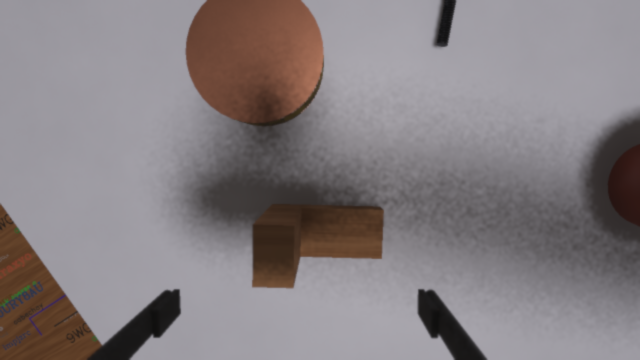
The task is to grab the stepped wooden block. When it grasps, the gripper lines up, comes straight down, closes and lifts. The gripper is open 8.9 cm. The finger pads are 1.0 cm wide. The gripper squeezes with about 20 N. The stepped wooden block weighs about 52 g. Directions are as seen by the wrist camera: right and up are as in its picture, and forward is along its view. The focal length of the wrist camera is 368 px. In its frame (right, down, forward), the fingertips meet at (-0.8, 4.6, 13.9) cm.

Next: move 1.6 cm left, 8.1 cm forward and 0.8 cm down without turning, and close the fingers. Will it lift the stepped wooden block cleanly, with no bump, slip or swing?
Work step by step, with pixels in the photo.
Open fingertips: (205, 270) and (354, 270)
Their height above the table: 5.2 cm
Way in: clear.
The fingers overlap it by 2.1 cm from their tips.
Width at the pads: 2.1 cm
Once gripped, the pads press on it head-on.
Weight: about 52 g
Center of mass: (303, 236), 2.1 cm horizontally from the middle of where it's gripped
The pads can hold that.
Answer: Yes

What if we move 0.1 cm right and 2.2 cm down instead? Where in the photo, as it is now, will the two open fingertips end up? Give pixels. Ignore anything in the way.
(182, 359) and (419, 359)

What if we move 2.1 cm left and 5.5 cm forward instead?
(180, 266) and (349, 266)
